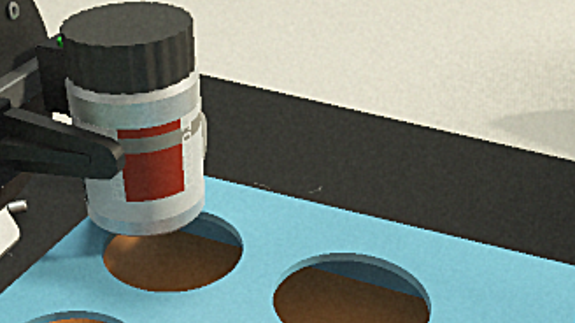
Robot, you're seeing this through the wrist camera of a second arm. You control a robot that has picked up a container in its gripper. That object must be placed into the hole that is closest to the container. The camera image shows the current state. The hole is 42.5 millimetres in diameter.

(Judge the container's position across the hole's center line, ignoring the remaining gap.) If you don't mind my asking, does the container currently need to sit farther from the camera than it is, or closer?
closer
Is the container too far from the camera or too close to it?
Too far from the camera, by 17.9 mm.
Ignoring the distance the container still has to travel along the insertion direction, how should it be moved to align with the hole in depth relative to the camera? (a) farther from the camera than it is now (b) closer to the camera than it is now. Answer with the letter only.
b
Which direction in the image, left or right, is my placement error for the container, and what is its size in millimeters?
Left, 6.9 mm
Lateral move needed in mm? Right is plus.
6.9 mm
